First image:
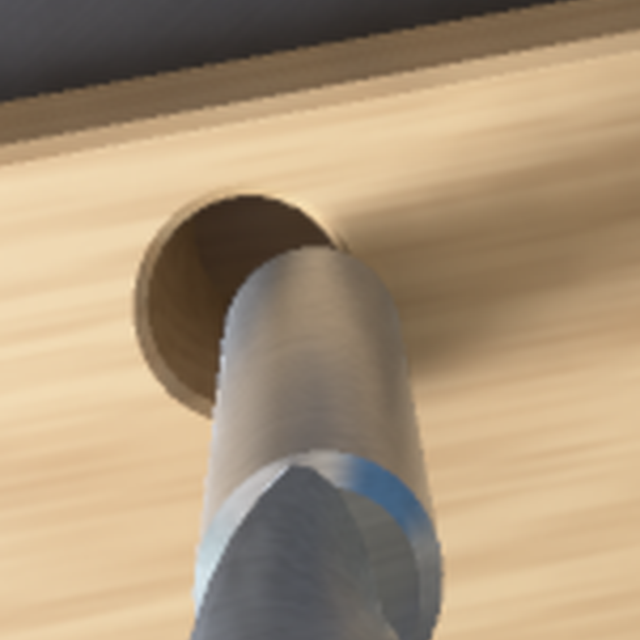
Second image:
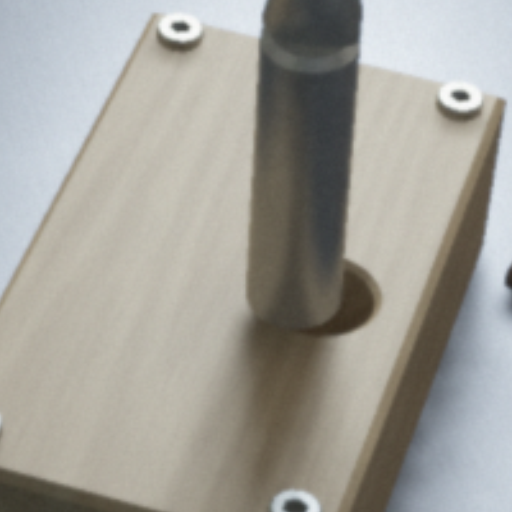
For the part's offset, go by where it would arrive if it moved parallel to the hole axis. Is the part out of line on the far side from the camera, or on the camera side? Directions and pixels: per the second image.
On the camera side, 3.8 mm.

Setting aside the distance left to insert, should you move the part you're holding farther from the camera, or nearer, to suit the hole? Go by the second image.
Farther

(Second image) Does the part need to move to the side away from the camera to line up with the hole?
Yes

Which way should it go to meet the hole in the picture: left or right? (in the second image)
Right

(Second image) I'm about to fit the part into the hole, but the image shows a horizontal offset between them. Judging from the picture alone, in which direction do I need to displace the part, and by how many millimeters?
Right, 3.2 mm.

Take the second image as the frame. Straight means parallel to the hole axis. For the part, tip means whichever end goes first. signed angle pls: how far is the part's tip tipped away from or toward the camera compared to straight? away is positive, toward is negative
+5°

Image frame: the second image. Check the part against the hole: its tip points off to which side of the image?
Right

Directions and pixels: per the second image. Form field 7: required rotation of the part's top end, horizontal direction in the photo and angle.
Right, 2°

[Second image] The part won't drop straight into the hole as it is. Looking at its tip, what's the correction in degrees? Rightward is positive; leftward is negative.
-2°
